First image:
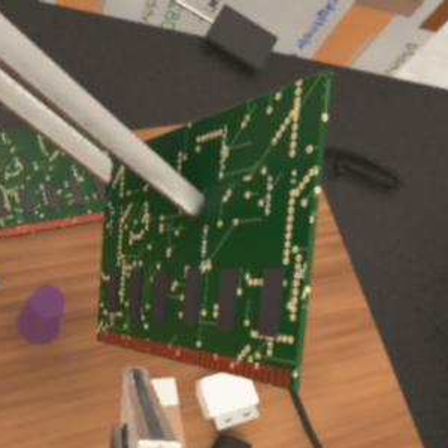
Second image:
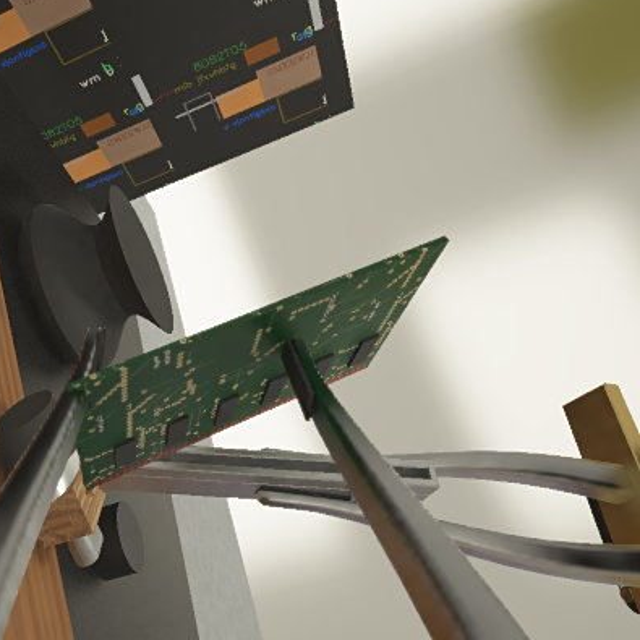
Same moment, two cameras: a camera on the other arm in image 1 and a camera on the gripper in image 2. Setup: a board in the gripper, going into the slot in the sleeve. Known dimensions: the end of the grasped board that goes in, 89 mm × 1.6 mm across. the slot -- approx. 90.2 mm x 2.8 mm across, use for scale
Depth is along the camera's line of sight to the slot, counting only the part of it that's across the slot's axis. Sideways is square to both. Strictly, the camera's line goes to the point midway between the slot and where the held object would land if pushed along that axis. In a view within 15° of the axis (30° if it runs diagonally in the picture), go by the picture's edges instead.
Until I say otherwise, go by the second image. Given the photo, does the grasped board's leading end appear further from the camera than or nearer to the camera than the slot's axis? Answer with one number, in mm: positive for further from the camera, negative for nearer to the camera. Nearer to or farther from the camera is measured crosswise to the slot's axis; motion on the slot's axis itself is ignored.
3.5
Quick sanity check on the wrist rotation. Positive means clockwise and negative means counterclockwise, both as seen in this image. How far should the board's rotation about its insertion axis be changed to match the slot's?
27°
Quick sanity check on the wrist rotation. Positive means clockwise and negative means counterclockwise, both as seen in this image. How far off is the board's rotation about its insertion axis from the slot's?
-27°
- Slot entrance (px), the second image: (264, 462)
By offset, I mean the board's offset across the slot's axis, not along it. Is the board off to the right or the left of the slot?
It's off to the left.
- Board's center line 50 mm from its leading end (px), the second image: (263, 332)
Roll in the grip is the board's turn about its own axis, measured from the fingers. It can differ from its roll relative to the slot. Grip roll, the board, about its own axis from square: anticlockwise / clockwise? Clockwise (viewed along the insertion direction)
Anticlockwise
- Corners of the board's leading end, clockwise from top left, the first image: (99, 341), (103, 341), (291, 389), (285, 389)
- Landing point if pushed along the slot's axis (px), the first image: (170, 387)
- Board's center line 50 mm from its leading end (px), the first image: (186, 167)
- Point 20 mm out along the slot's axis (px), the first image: (147, 313)
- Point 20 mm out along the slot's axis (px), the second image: (277, 436)
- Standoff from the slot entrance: 7.5 mm
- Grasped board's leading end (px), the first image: (172, 359)
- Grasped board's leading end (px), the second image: (233, 423)
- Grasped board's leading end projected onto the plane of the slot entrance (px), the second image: (230, 433)
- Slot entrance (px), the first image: (143, 392)
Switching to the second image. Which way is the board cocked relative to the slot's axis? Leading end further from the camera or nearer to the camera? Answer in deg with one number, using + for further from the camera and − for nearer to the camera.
0
